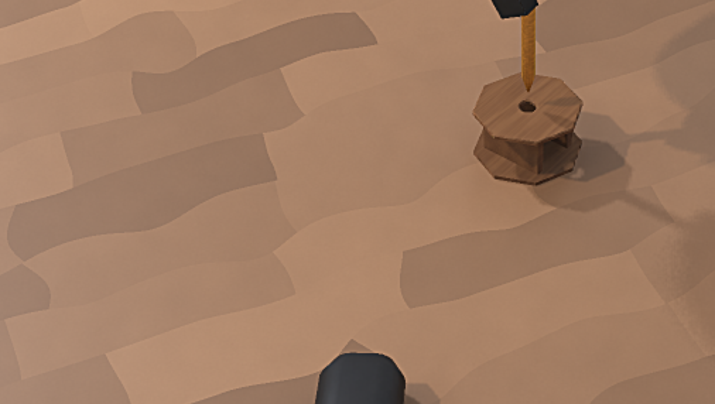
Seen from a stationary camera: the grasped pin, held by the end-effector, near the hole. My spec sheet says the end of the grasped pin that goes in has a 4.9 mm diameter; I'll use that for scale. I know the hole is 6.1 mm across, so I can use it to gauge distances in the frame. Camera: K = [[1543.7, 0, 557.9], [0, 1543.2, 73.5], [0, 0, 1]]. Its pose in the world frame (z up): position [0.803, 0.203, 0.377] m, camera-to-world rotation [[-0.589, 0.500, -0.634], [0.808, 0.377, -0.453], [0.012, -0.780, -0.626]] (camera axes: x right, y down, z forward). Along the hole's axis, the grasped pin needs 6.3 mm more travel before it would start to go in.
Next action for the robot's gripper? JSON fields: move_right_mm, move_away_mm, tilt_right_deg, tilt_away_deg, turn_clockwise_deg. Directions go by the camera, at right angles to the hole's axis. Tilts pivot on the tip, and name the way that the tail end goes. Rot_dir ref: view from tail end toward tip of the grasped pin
{"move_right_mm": 0.0, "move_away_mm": -0.4, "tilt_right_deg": 0, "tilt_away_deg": 0, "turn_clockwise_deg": 0}

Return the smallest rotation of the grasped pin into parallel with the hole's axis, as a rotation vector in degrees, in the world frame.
[0, 0, 0]

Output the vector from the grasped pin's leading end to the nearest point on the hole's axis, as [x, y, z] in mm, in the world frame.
[0.4, 0.2, 0.0]

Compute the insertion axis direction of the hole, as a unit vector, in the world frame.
[0.00, 0.00, -1.00]

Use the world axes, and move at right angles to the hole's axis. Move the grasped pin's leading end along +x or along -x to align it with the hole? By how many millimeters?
0.4 mm +x
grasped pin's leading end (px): (528, 91)
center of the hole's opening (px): (528, 106)
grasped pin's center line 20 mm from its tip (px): (528, 47)
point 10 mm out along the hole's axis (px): (528, 84)
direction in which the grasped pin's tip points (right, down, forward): [-0.01, 0.78, 0.63]
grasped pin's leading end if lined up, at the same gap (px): (528, 92)
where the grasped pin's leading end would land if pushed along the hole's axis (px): (528, 105)
